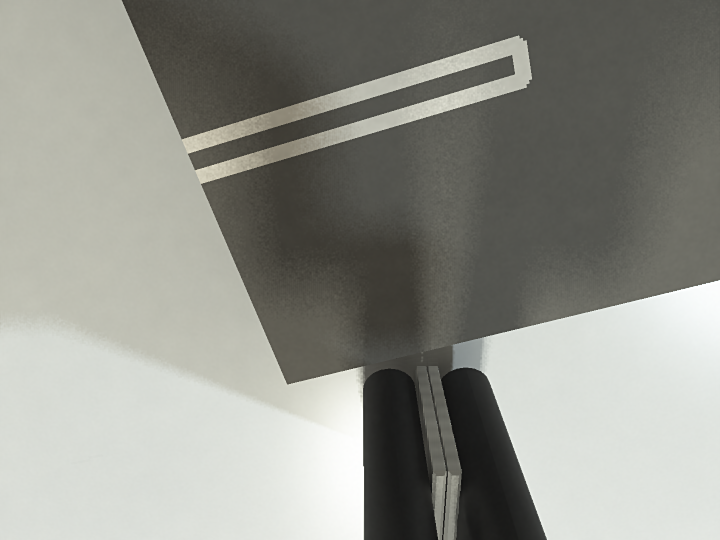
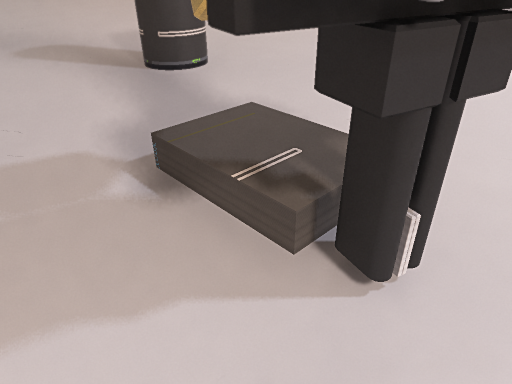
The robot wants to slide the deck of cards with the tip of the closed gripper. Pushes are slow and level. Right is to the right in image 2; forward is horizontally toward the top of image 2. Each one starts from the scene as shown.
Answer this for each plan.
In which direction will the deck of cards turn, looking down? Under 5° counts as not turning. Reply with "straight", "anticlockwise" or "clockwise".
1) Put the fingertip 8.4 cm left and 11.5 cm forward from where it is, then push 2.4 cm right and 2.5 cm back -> straight
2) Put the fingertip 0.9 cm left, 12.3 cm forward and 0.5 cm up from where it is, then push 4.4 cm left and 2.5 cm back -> anticlockwise
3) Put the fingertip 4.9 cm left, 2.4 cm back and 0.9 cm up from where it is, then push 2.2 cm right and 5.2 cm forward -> anticlockwise
